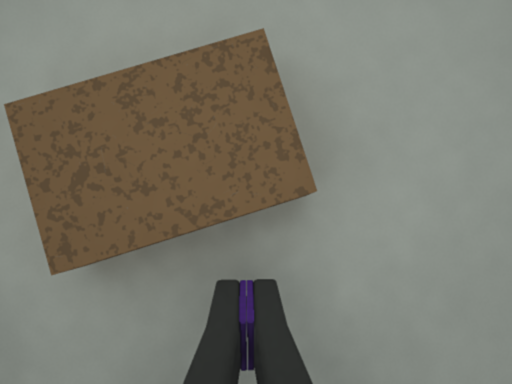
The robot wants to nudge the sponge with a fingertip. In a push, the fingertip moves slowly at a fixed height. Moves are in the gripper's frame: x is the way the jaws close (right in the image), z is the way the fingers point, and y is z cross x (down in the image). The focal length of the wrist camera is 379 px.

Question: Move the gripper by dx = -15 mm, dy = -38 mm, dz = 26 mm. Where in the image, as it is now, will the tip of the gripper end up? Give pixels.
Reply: (205, 179)

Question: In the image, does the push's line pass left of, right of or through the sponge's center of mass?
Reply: Right of it

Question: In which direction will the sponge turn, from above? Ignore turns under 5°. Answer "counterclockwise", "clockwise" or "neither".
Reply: counterclockwise

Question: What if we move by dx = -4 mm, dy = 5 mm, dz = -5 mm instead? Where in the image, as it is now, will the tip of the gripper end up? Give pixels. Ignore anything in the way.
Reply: (235, 324)
